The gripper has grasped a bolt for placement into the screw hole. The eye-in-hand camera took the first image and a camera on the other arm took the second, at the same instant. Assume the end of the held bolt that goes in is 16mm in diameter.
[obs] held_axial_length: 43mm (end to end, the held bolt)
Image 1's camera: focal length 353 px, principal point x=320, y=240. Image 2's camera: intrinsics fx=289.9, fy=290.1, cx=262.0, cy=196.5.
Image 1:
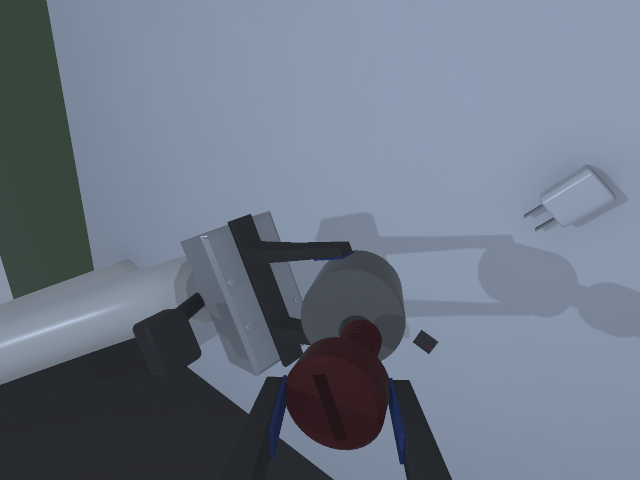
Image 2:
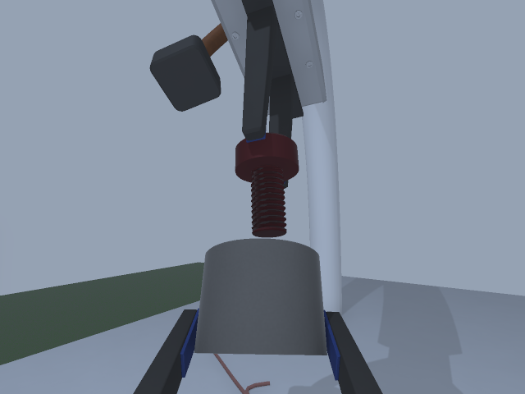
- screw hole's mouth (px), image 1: x=357, y=333
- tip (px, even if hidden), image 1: x=362, y=337
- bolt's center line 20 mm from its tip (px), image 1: x=350, y=363
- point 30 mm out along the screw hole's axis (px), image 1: x=350, y=372
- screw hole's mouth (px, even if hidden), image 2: x=277, y=258
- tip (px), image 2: x=269, y=234
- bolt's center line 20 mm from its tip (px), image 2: x=267, y=191
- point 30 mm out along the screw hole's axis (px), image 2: x=277, y=193
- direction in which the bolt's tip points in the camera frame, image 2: [0.03, 0.94, -0.35]
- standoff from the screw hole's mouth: 12.2 mm
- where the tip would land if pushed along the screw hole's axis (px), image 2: x=269, y=261
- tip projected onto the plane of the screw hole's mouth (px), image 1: x=364, y=323

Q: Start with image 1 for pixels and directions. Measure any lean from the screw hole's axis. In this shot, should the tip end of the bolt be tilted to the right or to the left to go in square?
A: It should be tilted to the left.

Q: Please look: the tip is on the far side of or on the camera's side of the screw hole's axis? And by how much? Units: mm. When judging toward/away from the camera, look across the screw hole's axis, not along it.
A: 5.2 mm to the camera's side

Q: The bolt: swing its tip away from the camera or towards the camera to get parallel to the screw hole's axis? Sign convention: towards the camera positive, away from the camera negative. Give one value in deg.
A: -1

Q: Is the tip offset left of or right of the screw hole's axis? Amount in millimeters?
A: 2.6 mm right

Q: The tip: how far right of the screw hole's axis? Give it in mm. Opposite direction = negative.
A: 2.6
